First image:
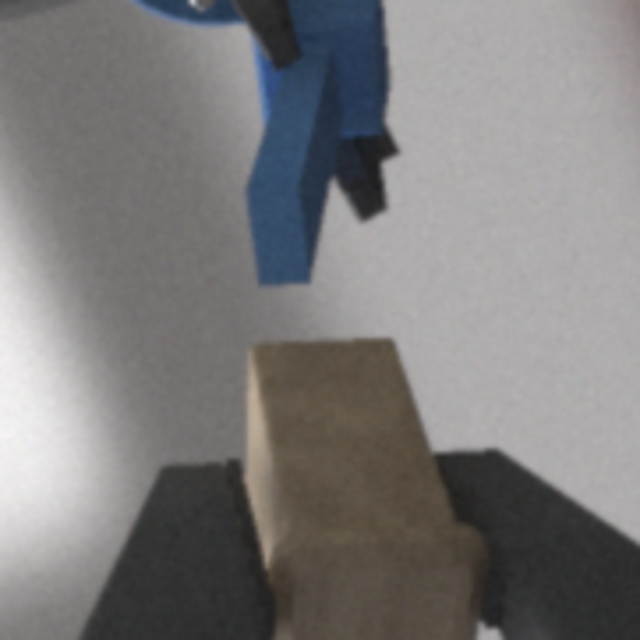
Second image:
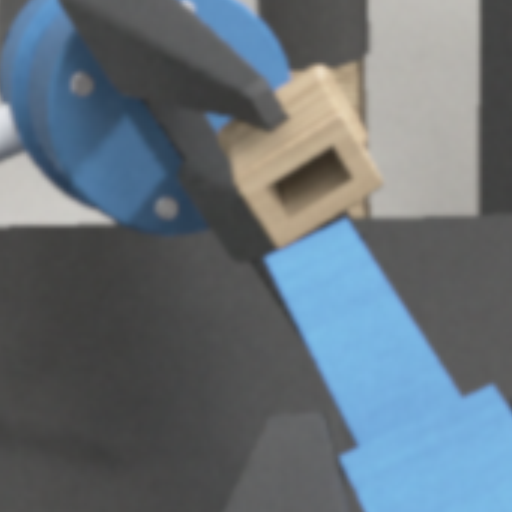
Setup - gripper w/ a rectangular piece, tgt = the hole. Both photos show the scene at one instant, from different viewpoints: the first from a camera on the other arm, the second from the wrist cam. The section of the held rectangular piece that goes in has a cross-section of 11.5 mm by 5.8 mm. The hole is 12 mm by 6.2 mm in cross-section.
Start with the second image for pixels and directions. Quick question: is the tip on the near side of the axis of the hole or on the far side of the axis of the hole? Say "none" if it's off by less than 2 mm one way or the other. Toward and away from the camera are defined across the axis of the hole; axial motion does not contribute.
none

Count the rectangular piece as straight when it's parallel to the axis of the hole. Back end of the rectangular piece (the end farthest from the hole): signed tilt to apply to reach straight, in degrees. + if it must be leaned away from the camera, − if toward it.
-12.6°

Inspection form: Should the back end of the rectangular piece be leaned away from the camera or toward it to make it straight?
The back end should be leaned 12.6° toward the camera.

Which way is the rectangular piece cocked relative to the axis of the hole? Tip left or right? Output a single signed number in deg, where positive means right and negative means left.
-6.1

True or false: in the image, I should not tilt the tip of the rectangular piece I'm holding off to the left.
True

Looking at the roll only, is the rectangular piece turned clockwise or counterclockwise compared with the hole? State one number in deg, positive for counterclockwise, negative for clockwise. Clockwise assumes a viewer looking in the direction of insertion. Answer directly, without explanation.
-8.8

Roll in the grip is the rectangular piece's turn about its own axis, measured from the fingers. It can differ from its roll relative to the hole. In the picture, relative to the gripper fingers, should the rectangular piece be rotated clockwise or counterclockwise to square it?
It should be rotated clockwise.

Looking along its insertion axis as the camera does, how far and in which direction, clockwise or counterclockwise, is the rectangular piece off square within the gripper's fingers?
It's 19.1° counterclockwise off square in the fingers.
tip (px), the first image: [278, 238]
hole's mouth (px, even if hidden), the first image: [317, 423]
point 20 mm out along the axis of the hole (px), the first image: [290, 309]
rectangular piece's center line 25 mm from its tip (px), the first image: [301, 147]
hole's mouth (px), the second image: [309, 183]
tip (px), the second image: [313, 256]
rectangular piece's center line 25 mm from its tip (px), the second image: [371, 359]
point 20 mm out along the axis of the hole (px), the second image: [323, 222]
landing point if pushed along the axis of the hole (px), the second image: [293, 192]
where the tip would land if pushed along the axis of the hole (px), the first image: [318, 399]

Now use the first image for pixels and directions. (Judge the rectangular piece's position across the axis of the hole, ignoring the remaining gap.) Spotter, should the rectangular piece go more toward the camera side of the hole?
No

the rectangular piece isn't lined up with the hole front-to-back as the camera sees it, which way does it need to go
back, away from the camera
